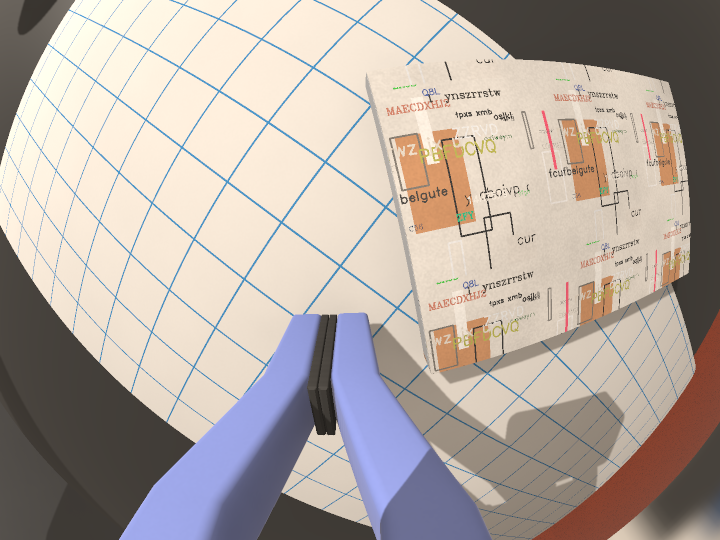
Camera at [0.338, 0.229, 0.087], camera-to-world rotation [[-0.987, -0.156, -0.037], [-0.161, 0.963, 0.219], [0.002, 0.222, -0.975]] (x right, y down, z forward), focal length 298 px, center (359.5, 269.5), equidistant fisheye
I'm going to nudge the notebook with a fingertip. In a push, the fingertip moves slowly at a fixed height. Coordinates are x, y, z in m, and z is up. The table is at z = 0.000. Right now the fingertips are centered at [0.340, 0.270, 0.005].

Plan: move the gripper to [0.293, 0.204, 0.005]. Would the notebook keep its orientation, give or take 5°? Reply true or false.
false

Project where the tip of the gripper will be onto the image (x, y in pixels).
[520, 153]

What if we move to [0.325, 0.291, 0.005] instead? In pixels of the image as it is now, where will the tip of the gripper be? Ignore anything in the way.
[368, 398]

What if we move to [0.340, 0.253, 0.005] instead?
[339, 284]
